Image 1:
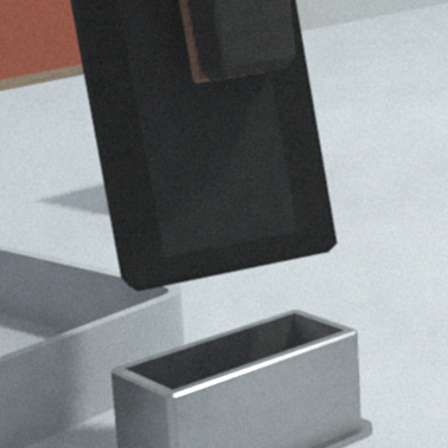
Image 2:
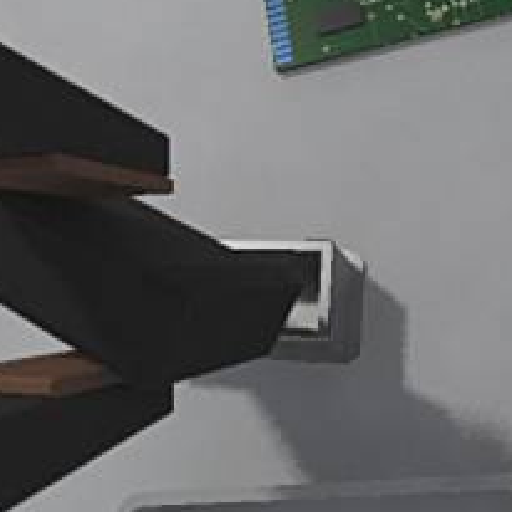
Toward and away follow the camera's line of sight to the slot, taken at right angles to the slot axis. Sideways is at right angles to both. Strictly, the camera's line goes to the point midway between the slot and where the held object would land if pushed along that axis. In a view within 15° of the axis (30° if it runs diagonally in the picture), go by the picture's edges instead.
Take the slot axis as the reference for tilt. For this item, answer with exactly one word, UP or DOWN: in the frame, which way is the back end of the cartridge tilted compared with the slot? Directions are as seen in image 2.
DOWN

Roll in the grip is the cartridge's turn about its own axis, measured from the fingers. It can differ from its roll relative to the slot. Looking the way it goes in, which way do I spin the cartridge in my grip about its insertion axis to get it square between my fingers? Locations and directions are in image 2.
Counterclockwise

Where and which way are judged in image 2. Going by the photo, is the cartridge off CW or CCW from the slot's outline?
It's off 26° CW.

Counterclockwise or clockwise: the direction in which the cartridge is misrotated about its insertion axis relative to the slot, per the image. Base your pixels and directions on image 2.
clockwise

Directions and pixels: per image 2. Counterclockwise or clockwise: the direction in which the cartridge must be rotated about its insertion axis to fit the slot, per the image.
counterclockwise
